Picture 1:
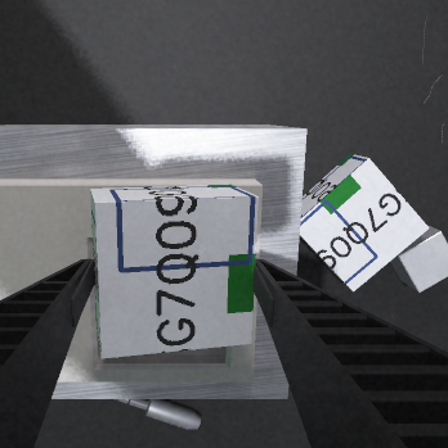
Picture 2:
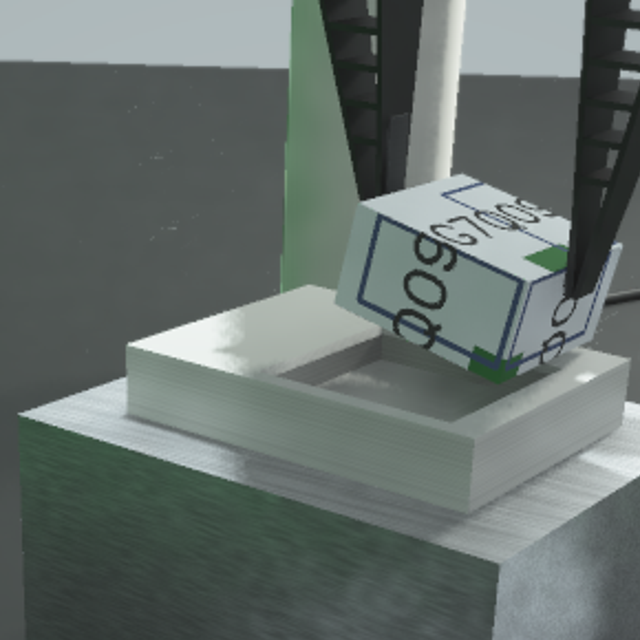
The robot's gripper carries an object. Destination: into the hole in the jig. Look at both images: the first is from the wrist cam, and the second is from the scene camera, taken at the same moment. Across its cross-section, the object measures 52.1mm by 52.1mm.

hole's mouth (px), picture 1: (161, 306)
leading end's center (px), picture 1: (162, 254)
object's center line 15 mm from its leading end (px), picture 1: (170, 266)
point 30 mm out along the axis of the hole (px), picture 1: (159, 338)
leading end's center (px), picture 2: (465, 322)
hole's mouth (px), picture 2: (413, 369)
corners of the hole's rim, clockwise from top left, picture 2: (268, 371), (383, 327), (553, 368), (448, 419)
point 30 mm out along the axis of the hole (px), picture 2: (421, 255)
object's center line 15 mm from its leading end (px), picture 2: (480, 270)
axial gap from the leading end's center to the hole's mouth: 7.8 mm
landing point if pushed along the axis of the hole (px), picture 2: (462, 350)
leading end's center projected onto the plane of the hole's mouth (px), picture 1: (163, 249)

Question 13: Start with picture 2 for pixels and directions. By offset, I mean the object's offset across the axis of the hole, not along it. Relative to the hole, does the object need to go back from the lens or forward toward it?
Forward toward the lens, 20.4 mm.

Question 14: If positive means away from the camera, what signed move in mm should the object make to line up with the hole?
-20.4 mm

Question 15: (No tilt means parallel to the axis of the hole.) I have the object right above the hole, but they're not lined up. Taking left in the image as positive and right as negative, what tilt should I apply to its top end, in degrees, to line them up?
10.2°

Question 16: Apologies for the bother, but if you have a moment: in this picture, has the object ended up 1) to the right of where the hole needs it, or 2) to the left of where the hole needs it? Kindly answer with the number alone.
1

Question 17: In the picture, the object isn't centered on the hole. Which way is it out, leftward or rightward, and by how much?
Rightward, 12.7 mm

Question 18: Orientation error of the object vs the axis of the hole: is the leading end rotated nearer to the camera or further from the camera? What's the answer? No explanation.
further

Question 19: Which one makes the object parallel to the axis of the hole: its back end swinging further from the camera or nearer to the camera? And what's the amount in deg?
6.2 degrees further
